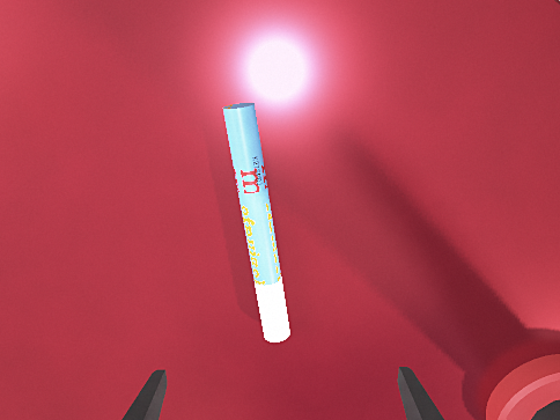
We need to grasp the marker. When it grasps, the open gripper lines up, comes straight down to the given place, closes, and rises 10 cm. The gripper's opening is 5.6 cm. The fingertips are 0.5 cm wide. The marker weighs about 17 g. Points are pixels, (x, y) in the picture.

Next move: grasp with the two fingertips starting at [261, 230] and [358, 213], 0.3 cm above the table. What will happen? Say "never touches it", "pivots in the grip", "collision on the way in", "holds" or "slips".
collision on the way in
